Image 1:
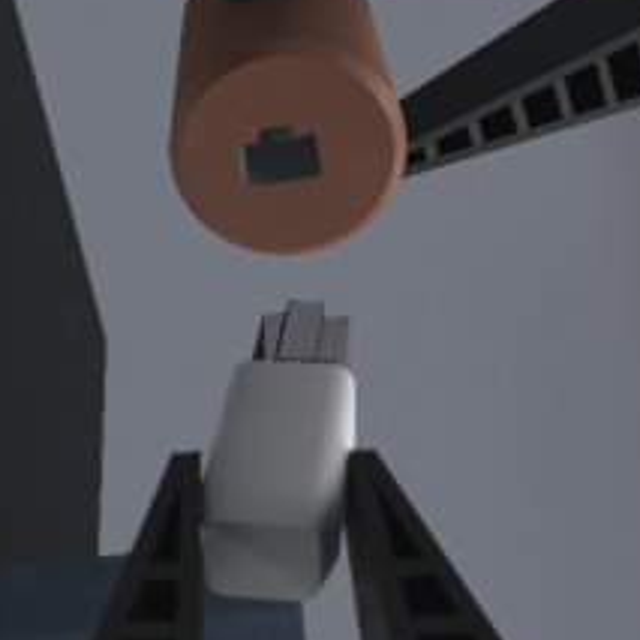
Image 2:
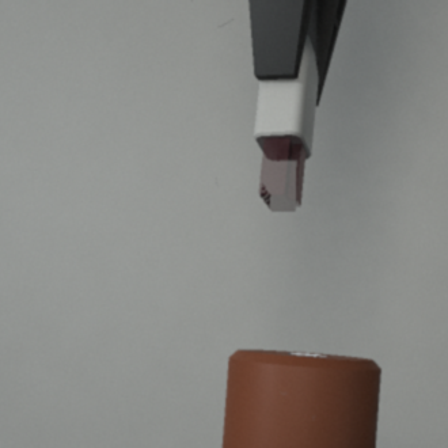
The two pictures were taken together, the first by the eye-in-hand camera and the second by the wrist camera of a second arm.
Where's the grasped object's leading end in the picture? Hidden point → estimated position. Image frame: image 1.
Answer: [307, 335]

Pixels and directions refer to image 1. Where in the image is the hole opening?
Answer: [279, 161]

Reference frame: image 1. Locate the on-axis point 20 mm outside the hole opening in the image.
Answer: [284, 218]

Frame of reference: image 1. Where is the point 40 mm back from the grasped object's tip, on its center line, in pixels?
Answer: [266, 539]

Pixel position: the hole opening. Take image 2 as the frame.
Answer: [302, 354]

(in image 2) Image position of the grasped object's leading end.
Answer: [277, 203]

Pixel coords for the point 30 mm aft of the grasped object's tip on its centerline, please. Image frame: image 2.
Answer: [288, 94]

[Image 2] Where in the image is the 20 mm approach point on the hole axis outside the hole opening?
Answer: [308, 274]

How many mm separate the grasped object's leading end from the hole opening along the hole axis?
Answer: 37.3 mm

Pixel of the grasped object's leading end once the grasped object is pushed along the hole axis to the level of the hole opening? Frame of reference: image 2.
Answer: [266, 351]

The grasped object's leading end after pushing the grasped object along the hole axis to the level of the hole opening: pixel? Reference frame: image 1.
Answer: [295, 210]

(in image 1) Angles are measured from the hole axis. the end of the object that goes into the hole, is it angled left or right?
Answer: right

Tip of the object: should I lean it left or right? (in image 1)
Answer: Left.

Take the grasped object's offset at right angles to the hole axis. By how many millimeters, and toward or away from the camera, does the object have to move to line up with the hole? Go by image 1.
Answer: 9.0 mm toward the camera.

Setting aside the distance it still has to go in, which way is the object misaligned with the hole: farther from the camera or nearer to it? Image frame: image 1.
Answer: Farther

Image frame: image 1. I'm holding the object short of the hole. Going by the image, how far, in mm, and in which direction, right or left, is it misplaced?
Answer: 1.8 mm, right

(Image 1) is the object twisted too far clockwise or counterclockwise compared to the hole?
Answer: clockwise

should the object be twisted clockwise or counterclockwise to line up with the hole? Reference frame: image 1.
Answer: counterclockwise
